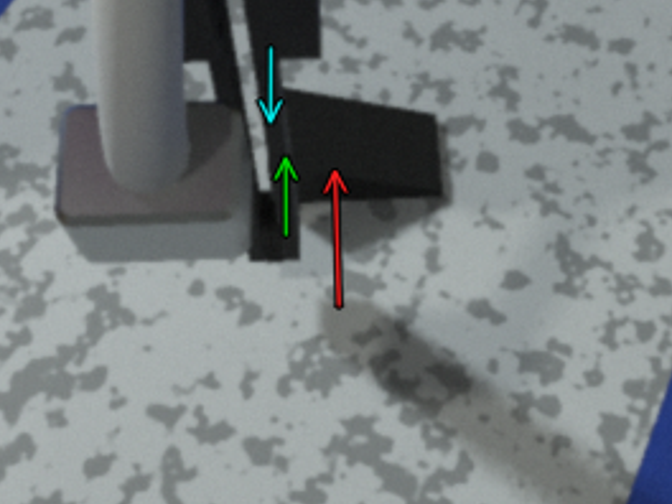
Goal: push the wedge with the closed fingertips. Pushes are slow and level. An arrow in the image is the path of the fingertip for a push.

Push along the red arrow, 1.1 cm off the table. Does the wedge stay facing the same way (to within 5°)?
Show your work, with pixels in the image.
The push goes from (339, 305) to (335, 171).
In the image, it goes mostly up.
The center of mass is at (334, 148). Projected to the push's height, it's at (334, 142).
The push's line passes through the center of mass.
Pushing up, through the center of mass, slides it with almost no turn.
Answer: Yes.
